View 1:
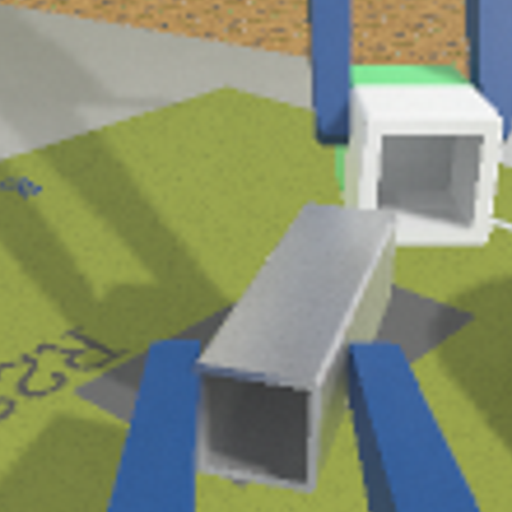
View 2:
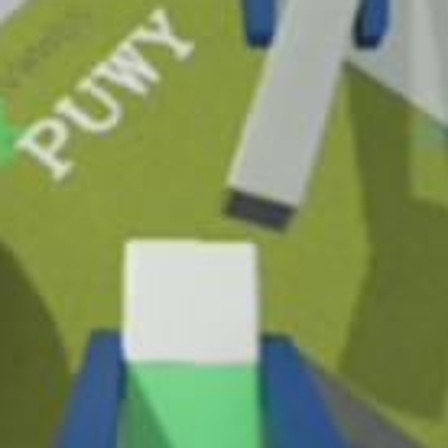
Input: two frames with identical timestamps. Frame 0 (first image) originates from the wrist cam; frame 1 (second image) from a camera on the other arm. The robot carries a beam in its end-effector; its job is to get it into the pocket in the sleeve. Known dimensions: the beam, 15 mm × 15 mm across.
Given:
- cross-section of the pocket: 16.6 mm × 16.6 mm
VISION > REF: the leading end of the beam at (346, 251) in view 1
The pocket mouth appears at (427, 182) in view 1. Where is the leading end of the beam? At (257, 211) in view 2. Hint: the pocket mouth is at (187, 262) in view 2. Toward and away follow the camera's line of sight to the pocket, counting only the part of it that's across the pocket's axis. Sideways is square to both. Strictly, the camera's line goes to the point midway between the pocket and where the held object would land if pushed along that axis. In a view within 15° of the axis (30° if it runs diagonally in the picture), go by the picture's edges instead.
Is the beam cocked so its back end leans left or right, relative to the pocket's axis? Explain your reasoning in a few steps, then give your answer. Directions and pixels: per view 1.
Tip at (346, 251)
50 mm back along its center line: (264, 410)
If it were straight, that would be at (392, 415)
The difference has a component of 116.7 px left
At about 8.51 px/mm, that's 116.7 / 8.51 = 13.7 mm
Its back end leans asin(13.7 / 50) = 16° that way, so its tip points right
Final answer: left

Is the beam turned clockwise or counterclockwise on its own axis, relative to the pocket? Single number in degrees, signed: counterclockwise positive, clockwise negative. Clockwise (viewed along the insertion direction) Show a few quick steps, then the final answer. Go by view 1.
Across its tip, its midline runs from (300, 246) to (394, 257)
Matched to the pocket, that would run from (300, 246) to (394, 257)
So it's rolled about 0°
Final answer: 0

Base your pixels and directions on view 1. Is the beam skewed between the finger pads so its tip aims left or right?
right

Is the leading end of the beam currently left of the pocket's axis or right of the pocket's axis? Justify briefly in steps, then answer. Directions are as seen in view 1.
Tip at (346, 251), pocket at (427, 182)
Gap along the axis ≈ 13.7 mm
Pushed straight in, it lands at (338, 221)
Its miss has a component of 97.4 px left
Scale that way ≈ 6.06 px/mm
Offset = 97.4 / 6.06 = 16.1 mm
Final answer: left

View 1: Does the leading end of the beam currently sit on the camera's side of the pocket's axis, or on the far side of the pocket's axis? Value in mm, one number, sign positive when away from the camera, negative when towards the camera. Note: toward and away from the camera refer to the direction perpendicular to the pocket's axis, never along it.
0.2
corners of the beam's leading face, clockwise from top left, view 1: (302, 202), (398, 212), (390, 300), (298, 288)
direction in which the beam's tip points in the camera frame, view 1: [0.33, -0.43, 0.84]
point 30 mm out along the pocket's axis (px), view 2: (188, 120)
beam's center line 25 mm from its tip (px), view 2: (289, 108)
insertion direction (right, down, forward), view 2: [-0.02, 0.96, -0.28]
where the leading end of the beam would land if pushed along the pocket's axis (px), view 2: (259, 275)
